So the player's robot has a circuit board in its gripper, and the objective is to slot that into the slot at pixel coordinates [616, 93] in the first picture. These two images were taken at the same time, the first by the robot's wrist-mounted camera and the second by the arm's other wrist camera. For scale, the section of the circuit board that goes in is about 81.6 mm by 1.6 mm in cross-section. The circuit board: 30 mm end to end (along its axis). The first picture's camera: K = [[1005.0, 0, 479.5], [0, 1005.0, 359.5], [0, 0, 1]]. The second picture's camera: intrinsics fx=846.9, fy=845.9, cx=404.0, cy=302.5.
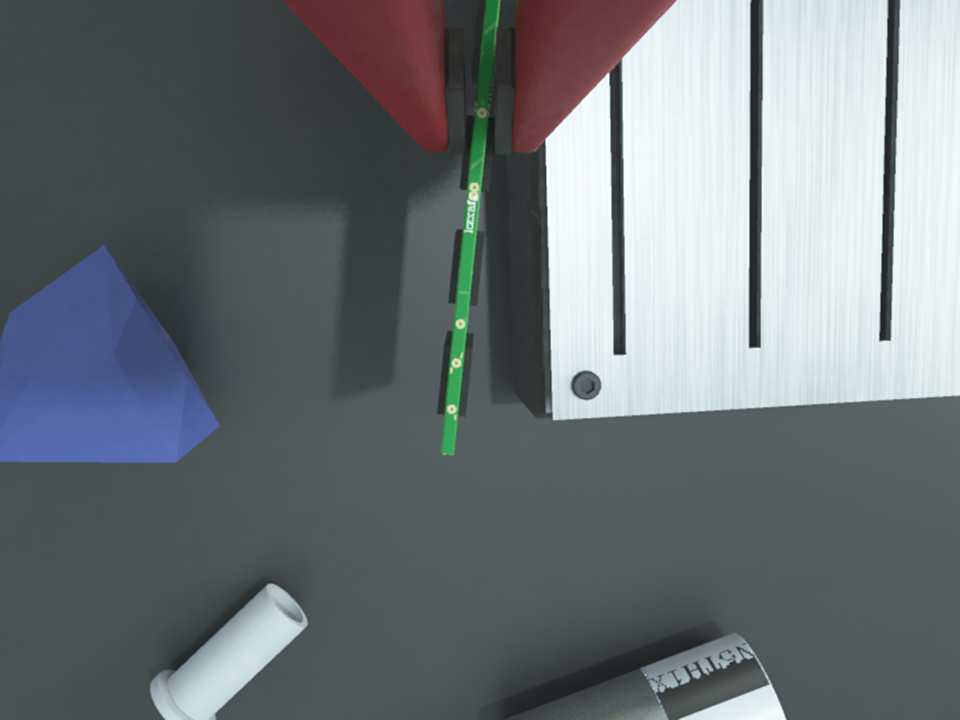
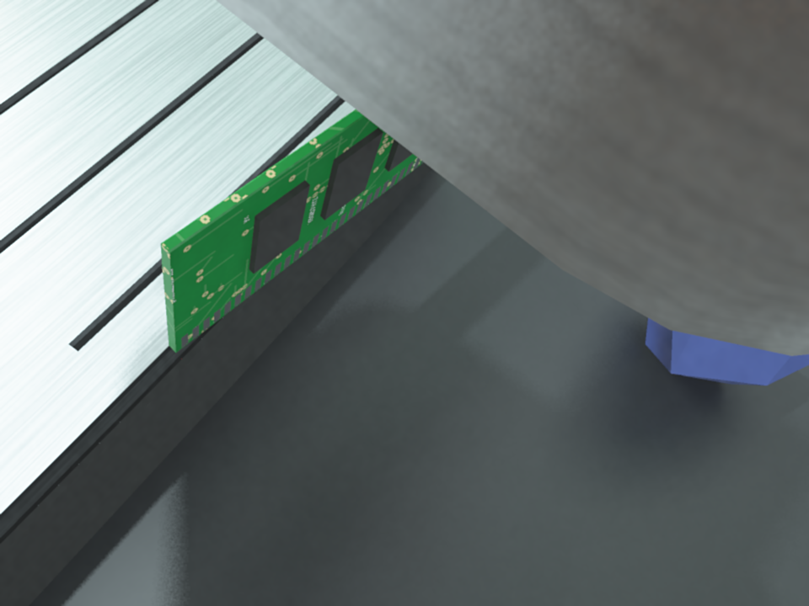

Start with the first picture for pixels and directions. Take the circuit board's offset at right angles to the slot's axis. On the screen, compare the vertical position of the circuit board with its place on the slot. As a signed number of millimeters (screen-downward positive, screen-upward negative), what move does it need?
-6.1 mm
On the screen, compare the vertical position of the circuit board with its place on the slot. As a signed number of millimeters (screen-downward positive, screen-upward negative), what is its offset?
+6.1 mm
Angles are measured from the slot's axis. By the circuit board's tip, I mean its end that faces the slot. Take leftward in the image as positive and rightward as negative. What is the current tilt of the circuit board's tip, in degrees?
-7°
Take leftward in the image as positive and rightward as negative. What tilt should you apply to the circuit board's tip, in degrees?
7°
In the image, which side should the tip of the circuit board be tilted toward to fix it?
Left
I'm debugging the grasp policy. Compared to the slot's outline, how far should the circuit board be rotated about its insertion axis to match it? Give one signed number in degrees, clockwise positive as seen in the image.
-8°
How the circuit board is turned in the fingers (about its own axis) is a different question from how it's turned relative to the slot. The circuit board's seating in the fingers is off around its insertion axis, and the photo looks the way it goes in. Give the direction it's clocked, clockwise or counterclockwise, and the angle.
clockwise, 6°
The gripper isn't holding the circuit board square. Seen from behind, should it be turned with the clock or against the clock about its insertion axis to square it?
It should be turned against the clock.
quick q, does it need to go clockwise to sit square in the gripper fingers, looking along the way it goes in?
no
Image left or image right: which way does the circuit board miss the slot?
Image left
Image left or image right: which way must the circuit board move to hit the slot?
Image right
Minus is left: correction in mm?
22.3 mm
